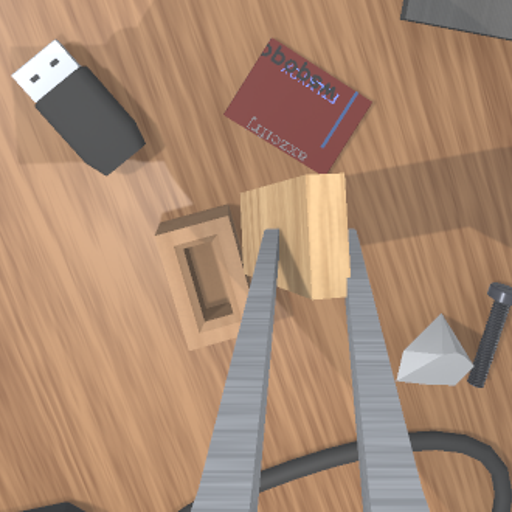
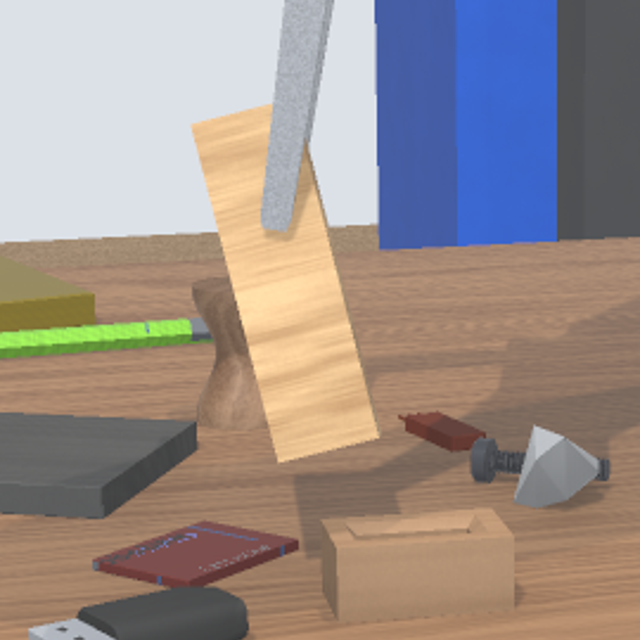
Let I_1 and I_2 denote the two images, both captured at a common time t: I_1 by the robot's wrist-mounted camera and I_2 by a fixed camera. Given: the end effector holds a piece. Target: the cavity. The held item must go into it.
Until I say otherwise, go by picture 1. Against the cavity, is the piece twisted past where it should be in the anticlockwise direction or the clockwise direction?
clockwise
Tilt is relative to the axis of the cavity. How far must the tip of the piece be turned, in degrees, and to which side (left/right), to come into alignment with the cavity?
8 degrees, right
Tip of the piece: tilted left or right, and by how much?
Left by 8°
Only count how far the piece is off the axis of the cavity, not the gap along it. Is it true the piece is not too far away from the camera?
Yes
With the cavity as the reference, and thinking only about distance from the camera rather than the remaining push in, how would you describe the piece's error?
Closer to the camera than the target
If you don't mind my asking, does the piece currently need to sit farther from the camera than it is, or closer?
farther
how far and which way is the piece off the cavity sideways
11.3 mm right
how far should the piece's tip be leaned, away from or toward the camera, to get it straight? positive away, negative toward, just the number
-14°
